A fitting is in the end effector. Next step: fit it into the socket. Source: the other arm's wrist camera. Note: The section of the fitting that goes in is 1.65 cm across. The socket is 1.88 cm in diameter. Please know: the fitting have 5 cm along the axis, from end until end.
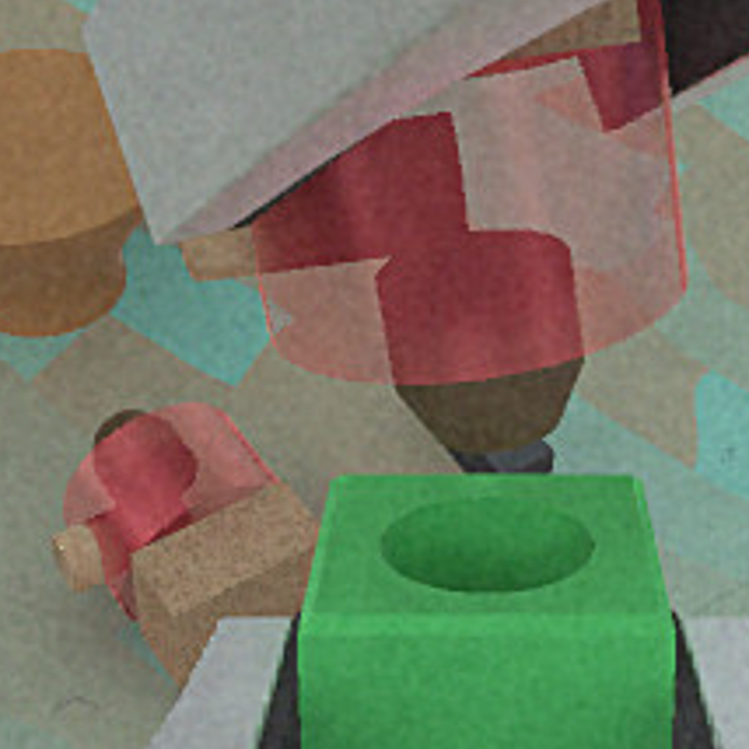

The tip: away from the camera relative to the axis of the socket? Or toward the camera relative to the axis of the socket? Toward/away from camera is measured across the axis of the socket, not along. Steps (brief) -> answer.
Tip at (497,422), socket at (486,542)
Gap along the axis ≈ 10.3 mm
Pushed straight in, it lands at (496,530)
Its miss has a component of 12.3 px away from the camera
Scale that way ≈ 5.0 px/mm
Offset = 12.3 / 5.0 = 2.5 mm
Answer: away
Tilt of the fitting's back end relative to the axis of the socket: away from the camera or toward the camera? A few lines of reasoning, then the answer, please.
If it were straight, the fitting would be seen about 68° from end-on
It's seen about 63° from end-on
Its back end leans 68 - 63 = 5° toward the camera, so its tip points away from the camera
Answer: toward
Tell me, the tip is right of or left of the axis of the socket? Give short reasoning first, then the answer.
Tip at (497,422), socket at (486,542)
Gap along the axis ≈ 10.3 mm
Pushed straight in, it lands at (496,530)
Its miss has a component of 10.0 px right
Scale that way ≈ 11.33 px/mm
Offset = 10.0 / 11.33 = 0.9 mm
Answer: right
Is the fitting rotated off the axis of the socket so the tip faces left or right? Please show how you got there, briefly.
Tip at (497,422)
20 mm back along its center line: (463,207)
If it were straight, that would be at (497,199)
The difference has a component of 33.4 px left
At about 12.07 px/mm, that's 33.4 / 12.07 = 2.8 mm
Its back end leans asin(2.8 / 20) = 8° that way, so its tip points right
Answer: right
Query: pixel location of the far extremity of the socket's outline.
(487,497)
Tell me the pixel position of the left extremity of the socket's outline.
(379,542)
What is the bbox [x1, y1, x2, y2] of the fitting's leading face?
[433, 393, 561, 453]
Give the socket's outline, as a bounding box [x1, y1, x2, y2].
[379, 498, 594, 593]
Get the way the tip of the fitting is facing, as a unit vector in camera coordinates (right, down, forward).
[0.14, 0.91, 0.38]
